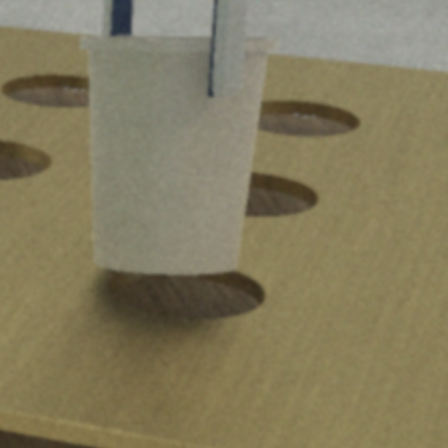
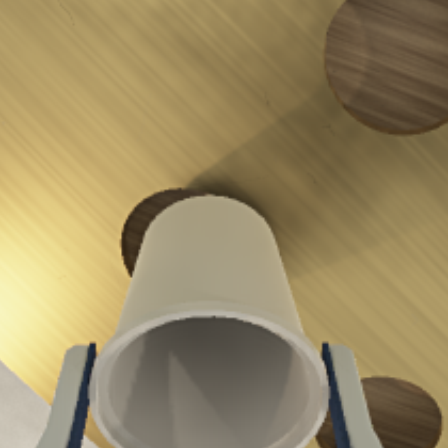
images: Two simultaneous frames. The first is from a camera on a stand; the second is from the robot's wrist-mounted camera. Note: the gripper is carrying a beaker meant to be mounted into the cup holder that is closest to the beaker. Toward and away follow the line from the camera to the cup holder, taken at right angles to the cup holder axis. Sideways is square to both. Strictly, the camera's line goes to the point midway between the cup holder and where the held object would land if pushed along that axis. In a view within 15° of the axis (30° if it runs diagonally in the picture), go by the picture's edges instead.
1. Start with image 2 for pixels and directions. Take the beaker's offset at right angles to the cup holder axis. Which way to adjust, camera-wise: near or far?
Far.

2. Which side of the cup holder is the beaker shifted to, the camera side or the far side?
The camera side, 3.9 mm.

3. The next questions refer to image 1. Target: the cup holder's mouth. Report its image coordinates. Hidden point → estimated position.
(186,289)

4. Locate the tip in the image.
(164,264)

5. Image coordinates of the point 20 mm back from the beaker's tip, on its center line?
(171,152)

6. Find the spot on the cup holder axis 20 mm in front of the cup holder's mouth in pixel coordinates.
(198,182)

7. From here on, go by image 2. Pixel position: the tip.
(209,255)

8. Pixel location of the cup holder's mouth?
(188,254)

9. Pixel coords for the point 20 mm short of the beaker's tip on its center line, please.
(209,320)

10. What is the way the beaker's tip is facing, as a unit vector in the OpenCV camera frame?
[0.00, -0.35, 0.94]

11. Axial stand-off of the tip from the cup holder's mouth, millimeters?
3.2 mm

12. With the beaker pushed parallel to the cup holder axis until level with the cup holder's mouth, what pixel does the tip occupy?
(212,247)

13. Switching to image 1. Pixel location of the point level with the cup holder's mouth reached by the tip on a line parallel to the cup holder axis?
(162,280)
